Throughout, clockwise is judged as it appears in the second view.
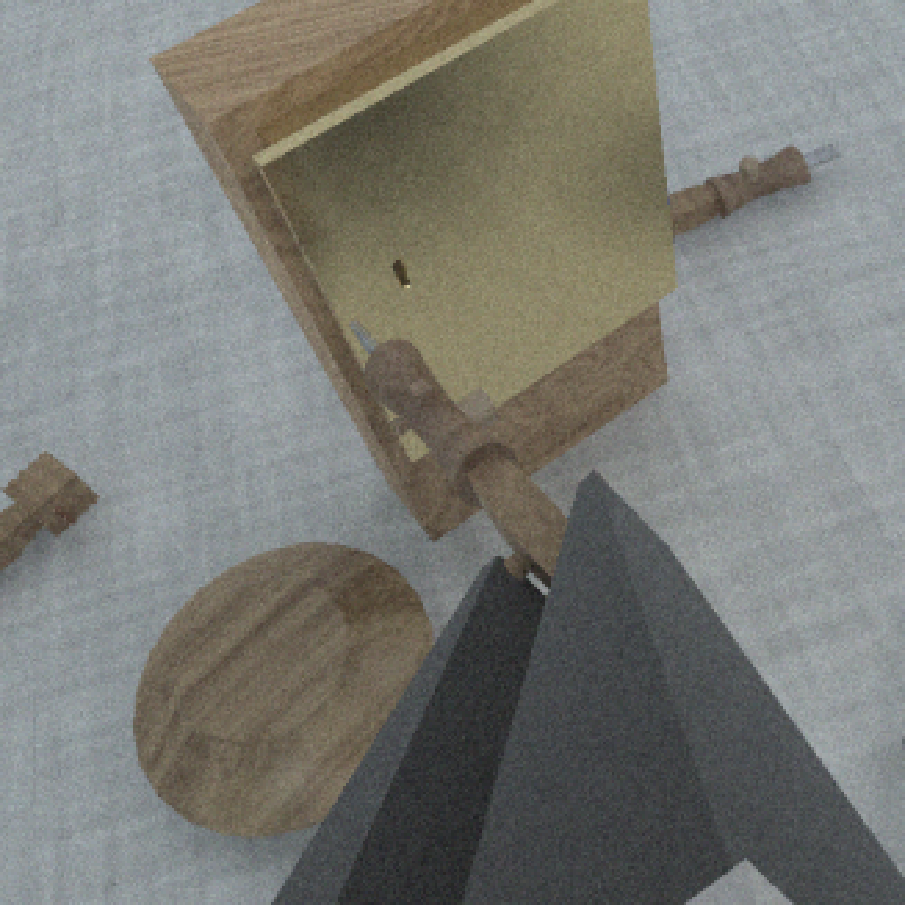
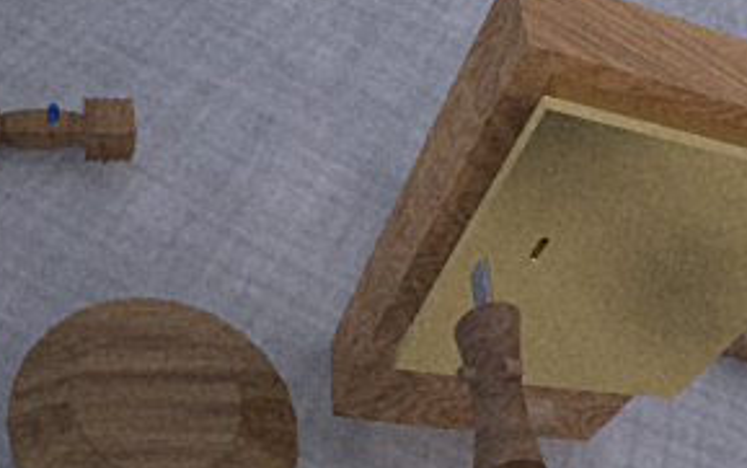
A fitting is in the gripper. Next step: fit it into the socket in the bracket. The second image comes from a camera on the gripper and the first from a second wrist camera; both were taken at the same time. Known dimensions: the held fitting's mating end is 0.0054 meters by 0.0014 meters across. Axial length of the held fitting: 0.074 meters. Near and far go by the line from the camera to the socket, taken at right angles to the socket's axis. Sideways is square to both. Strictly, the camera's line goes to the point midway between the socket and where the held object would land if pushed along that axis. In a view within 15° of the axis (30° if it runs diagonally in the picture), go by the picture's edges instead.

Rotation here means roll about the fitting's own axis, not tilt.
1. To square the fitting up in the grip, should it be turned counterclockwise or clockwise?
counterclockwise
